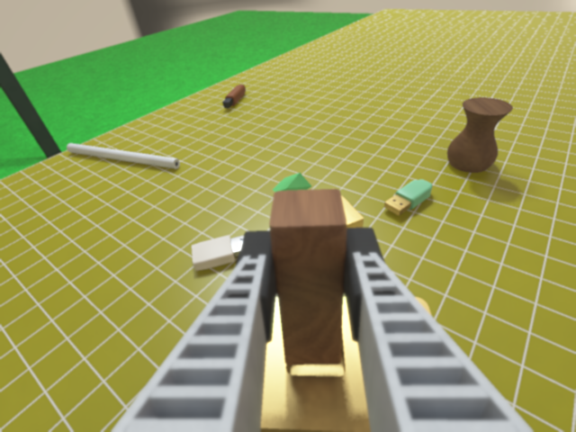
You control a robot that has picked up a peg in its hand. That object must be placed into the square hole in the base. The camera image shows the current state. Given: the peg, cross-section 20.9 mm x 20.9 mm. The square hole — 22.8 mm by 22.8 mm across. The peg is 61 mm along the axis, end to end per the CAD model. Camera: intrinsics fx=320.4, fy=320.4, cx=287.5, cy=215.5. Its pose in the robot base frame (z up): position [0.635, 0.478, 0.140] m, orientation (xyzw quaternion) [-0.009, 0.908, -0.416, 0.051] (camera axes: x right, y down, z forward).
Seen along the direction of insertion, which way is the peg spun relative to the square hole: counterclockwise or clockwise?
It's spun counterclockwise.

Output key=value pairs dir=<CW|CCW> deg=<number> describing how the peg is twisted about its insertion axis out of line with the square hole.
dir=CCW deg=2

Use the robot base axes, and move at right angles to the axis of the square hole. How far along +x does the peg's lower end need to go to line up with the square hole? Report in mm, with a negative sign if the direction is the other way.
-1.1

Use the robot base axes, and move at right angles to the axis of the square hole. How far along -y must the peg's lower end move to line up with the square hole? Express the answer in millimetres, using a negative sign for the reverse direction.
0.1

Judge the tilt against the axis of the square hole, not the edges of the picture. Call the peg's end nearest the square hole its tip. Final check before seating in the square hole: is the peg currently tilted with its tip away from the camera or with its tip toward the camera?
It is tilted with its tip 9° toward the camera.

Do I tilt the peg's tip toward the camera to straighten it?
No.

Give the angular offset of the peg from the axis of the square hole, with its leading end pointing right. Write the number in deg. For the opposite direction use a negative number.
-1

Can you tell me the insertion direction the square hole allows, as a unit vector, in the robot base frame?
[0.00, 0.00, -1.00]

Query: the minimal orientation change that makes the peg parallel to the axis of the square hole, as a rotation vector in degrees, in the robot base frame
[-9, 1, 0]

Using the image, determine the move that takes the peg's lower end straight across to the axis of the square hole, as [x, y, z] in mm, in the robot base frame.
[-1.1, -0.1, 0.0]

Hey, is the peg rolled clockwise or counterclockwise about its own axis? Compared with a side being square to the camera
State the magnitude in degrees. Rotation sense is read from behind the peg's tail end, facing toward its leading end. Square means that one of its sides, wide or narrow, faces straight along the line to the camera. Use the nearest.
0°
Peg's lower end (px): (311, 340)
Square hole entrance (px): (315, 346)
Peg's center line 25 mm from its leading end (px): (310, 294)
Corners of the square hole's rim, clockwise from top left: (288, 320), (342, 320), (346, 376), (284, 374)
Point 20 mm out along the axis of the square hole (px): (313, 318)
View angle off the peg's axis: 37°
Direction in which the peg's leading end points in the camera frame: [0.06, 0.85, 0.52]
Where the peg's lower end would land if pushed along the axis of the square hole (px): (312, 346)
